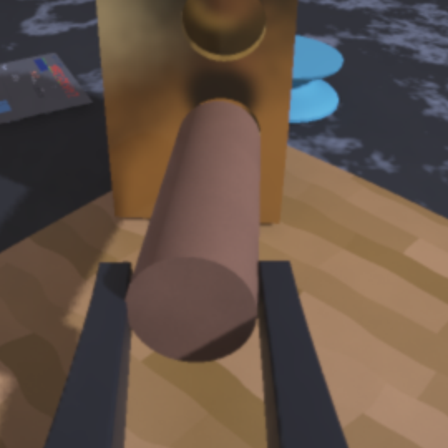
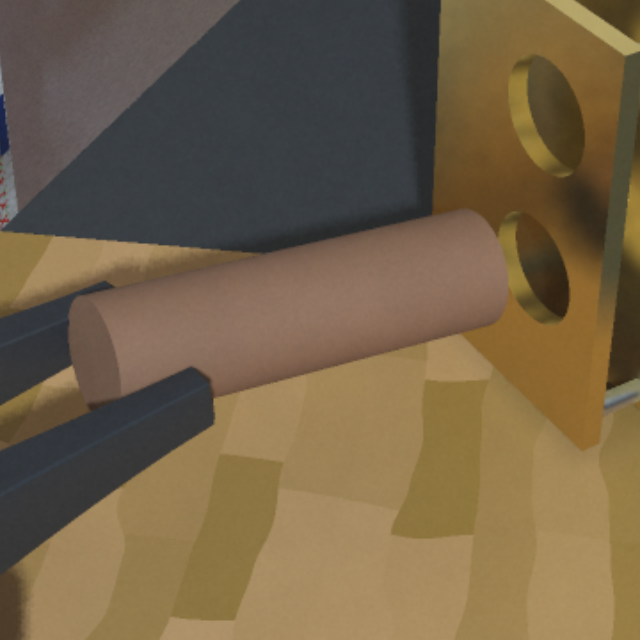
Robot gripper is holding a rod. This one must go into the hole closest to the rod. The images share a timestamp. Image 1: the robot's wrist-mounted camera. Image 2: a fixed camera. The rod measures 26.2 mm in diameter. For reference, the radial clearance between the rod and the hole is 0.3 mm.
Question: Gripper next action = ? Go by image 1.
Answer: Swing the rod's tail end 7 degrees farther from the camera, pivoting on its tip. Shift the rod 0.7 mm right and 6.3 mm farther from the camera. Then push it straight in.

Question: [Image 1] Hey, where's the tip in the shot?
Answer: [219, 139]

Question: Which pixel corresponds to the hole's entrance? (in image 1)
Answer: [221, 133]

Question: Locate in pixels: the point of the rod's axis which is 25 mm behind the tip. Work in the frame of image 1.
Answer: [213, 172]

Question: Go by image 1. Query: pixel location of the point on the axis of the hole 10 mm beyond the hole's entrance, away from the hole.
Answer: [220, 147]

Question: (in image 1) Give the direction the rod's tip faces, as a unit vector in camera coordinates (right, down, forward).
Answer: [0.13, -0.57, 0.81]

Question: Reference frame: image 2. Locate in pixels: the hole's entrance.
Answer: [533, 268]

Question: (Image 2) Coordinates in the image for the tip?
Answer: [473, 267]

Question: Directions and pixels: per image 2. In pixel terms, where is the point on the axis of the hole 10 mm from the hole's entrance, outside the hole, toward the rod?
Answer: [496, 282]

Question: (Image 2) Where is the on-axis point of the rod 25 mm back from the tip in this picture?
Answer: [375, 291]

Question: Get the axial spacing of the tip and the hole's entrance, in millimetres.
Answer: 16.1

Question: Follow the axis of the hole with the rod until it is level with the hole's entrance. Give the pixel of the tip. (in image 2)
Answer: [533, 244]

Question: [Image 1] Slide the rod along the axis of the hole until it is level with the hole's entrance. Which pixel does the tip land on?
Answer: [220, 117]

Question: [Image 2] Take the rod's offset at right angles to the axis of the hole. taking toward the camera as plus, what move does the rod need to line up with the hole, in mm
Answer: -4.1 mm

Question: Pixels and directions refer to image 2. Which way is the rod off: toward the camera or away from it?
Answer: Toward the camera, 4.1 mm.
